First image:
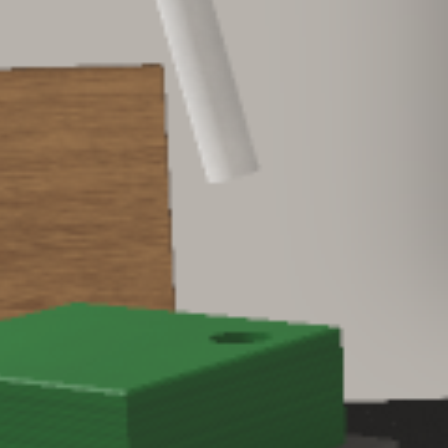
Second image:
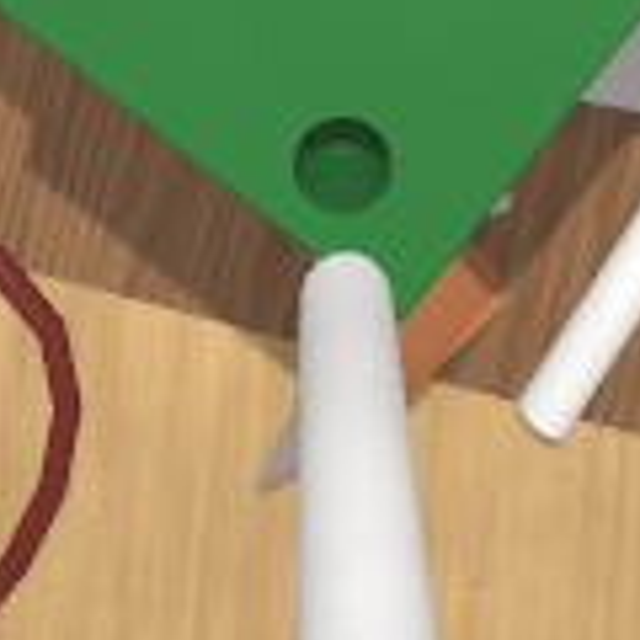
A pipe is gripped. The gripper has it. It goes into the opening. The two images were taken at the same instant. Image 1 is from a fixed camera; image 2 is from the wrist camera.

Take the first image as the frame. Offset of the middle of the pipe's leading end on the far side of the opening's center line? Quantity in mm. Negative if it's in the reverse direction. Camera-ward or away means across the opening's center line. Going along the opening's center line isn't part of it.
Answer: 1
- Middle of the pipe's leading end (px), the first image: (234, 176)
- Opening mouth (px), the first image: (240, 337)
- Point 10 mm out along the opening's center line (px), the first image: (238, 287)
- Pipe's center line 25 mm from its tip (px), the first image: (198, 49)
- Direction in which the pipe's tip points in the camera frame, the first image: [0.26, 0.94, 0.23]
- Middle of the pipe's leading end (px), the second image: (346, 302)
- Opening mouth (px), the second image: (342, 166)
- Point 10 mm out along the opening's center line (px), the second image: (341, 205)
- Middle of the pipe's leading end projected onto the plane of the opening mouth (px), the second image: (350, 166)
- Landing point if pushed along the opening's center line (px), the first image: (240, 336)
